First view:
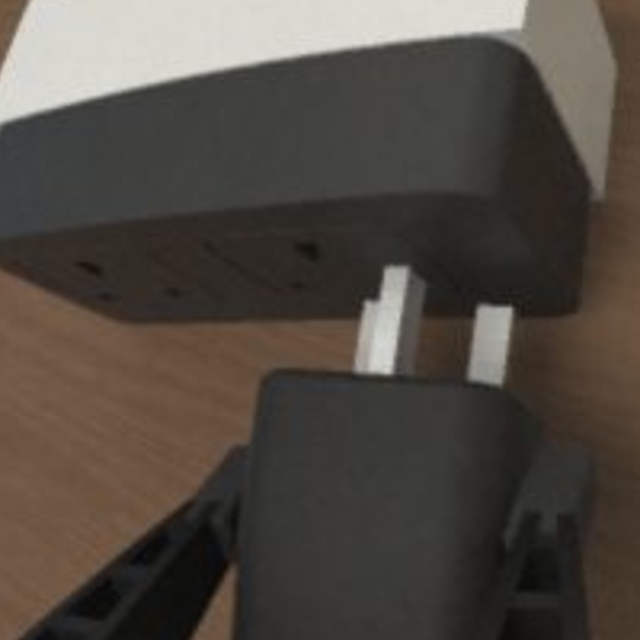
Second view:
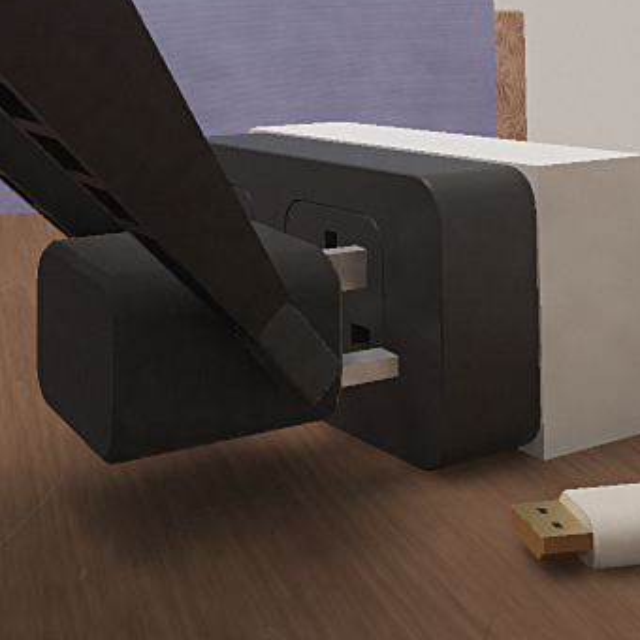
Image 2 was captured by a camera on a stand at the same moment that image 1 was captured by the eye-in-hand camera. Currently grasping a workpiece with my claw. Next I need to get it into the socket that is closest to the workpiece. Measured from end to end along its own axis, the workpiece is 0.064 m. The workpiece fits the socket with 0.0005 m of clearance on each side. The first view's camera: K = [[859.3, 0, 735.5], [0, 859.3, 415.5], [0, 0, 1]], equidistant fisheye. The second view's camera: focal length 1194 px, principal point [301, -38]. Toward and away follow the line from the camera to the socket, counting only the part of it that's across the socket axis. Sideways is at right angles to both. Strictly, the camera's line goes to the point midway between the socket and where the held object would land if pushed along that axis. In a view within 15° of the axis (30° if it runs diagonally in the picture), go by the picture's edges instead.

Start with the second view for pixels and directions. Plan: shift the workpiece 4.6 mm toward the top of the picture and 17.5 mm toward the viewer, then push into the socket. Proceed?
Not yet. That move goes the wrong way. Tilt the workpiece's rear end 2° toward the viewer, pivoting on its leading end. Twist it 3° anticlockwise, as seen from its rear end. Shift the workpiece 4.6 mm toward the top of the picture and 17.5 mm away from the viewer. Then slide it straight in.

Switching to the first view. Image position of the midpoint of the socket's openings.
[335, 268]

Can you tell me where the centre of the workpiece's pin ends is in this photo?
[422, 287]

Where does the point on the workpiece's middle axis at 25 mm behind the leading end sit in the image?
[400, 435]

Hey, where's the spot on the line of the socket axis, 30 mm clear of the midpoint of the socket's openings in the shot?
[312, 436]

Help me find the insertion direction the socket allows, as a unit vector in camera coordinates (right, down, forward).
[0.03, -0.98, 0.18]

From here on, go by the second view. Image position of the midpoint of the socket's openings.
[331, 284]

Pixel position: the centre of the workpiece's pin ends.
[362, 301]

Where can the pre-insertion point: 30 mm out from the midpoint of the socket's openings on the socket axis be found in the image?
[215, 302]

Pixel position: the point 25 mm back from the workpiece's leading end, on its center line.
[258, 317]

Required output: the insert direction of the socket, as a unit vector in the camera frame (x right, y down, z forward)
[0.85, 0.02, 0.53]

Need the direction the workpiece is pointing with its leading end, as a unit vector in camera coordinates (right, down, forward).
[0.86, 0.01, 0.50]

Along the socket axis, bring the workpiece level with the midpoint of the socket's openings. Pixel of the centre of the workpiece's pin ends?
[378, 298]

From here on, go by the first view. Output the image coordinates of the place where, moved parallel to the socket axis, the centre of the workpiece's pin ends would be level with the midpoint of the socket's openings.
[425, 264]
